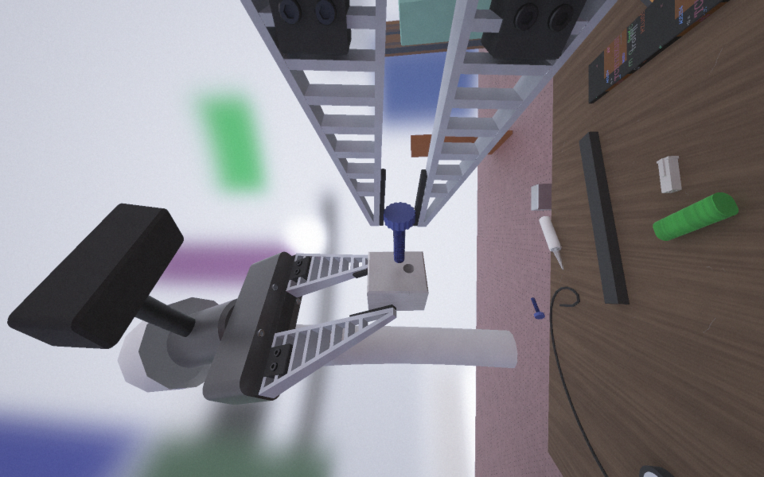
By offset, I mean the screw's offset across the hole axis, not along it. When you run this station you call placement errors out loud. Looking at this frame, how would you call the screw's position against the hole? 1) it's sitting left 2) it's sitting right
1
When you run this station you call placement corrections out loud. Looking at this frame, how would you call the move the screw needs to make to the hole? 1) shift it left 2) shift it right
2
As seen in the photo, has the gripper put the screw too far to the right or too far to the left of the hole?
It has put it too far to the left.
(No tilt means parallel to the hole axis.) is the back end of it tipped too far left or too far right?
left
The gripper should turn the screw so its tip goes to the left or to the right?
So the tip goes to the left.
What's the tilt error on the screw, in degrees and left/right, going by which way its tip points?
3° right
